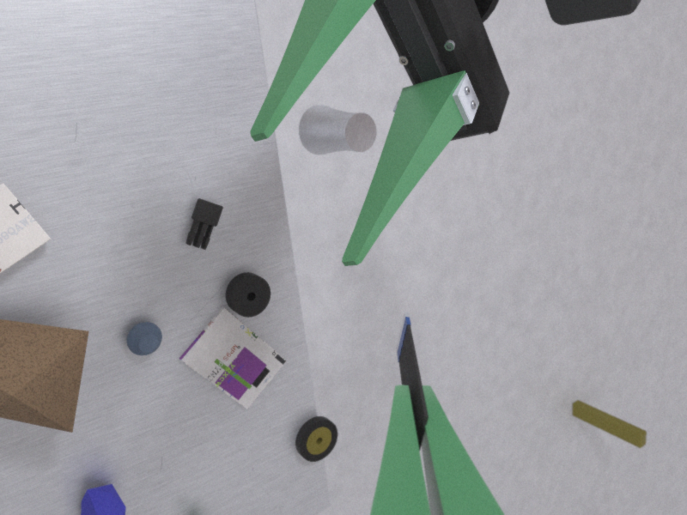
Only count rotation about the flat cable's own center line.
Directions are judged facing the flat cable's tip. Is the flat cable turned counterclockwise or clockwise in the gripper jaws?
counterclockwise

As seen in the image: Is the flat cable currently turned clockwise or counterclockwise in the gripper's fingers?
clockwise

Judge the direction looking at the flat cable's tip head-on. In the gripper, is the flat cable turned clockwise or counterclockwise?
counterclockwise
